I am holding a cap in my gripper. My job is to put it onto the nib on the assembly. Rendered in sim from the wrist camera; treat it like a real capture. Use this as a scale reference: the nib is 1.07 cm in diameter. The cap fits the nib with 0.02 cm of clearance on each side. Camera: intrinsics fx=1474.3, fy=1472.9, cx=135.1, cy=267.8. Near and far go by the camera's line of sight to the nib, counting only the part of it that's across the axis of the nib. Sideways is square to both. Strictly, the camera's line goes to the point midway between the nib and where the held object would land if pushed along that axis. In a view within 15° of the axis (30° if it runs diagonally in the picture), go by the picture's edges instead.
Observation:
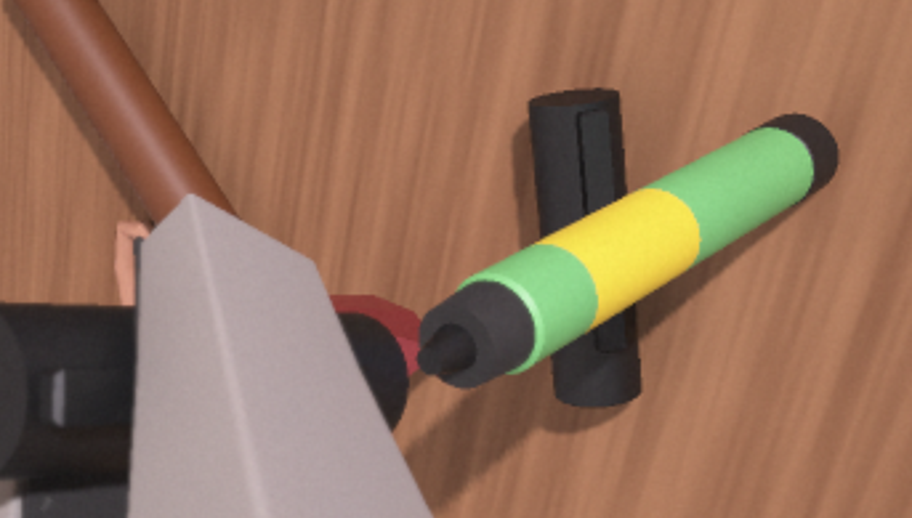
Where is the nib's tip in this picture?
[429, 361]
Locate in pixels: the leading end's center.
[352, 381]
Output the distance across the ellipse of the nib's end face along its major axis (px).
31
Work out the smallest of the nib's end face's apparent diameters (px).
23
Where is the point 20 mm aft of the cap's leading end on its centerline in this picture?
[222, 384]
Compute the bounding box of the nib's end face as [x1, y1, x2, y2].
[416, 347, 442, 376]
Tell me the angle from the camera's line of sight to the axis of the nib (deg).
41
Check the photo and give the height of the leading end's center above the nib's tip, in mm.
11
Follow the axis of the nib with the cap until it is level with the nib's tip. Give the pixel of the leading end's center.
[416, 346]
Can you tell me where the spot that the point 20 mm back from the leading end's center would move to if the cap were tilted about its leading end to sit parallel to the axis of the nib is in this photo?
[220, 453]
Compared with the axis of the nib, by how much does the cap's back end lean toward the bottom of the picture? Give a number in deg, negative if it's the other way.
-16
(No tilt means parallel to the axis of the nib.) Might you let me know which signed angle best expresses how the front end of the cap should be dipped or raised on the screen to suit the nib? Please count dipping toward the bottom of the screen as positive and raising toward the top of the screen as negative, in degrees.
-16°
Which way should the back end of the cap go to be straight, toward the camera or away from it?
Away from the camera, by 11°.
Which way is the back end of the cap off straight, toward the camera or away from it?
Toward the camera, by 11°.
